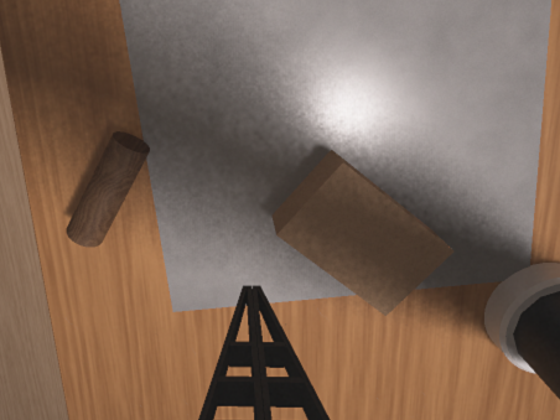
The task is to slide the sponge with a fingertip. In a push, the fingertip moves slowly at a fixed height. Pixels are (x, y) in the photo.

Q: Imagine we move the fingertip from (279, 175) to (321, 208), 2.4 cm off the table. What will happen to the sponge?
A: It slides along with almost no turn.
